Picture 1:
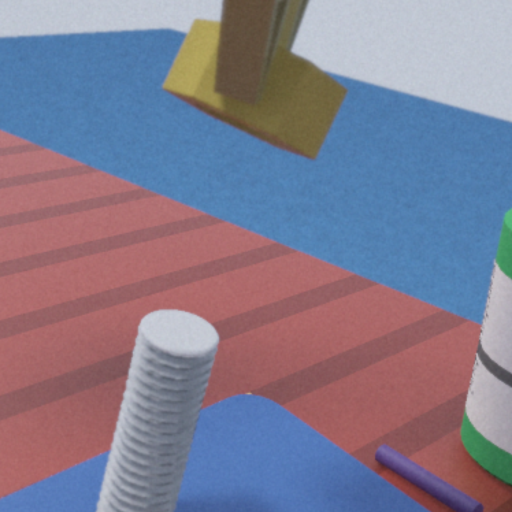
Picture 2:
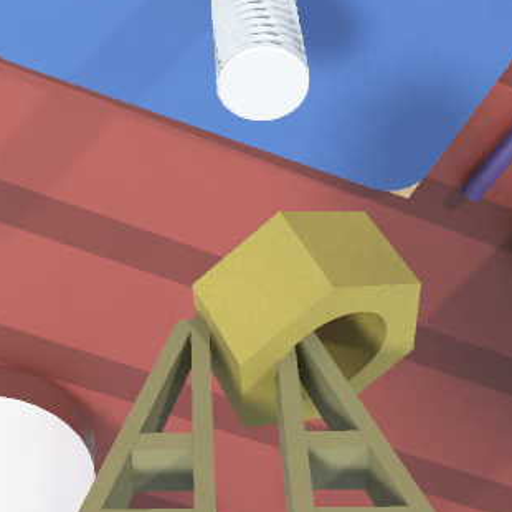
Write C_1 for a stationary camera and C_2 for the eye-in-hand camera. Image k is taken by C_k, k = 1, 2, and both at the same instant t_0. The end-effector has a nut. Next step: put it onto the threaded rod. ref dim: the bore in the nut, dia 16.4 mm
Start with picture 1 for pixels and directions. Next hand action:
Swing the nut's back end 11.3° to the left and 23.0° toward the viewer, pivoting on its leading end. Shift the nut 1 mm to the left and 1 mm away from the viewer. Then slide it straight on.
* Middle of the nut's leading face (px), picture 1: (237, 124)
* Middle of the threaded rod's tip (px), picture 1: (180, 329)
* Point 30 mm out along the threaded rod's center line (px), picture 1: (215, 189)
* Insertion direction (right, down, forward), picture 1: [-0.24, 0.88, 0.42]
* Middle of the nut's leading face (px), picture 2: (279, 279)
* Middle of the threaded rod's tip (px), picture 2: (263, 86)
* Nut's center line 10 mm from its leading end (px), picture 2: (317, 335)
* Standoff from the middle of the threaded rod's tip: 43 mm
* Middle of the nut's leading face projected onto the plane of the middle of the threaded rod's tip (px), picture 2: (259, 92)
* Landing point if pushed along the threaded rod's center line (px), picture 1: (185, 333)
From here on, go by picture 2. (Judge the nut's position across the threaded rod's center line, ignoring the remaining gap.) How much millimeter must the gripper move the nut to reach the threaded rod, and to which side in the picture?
1 mm to the right
